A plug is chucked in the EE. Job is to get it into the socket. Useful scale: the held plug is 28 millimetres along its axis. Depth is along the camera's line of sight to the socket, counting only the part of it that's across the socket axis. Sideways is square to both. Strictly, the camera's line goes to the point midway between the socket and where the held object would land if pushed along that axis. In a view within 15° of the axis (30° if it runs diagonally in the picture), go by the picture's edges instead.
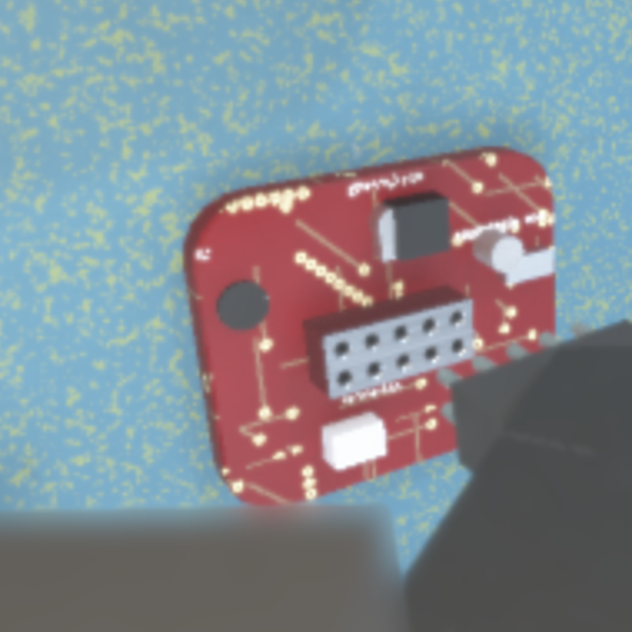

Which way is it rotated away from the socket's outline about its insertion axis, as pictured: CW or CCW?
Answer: CCW
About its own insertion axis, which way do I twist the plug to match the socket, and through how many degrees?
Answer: Clockwise, through 3 degrees.
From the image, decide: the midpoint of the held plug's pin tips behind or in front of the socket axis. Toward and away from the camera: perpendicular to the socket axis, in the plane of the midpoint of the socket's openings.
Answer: in front
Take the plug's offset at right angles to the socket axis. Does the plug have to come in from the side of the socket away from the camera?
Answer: No
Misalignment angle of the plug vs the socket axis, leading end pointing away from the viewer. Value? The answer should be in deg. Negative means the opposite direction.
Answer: 0
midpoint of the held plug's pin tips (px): (514, 367)
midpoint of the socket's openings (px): (403, 347)
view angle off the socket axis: 35°
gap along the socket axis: 38.9 mm
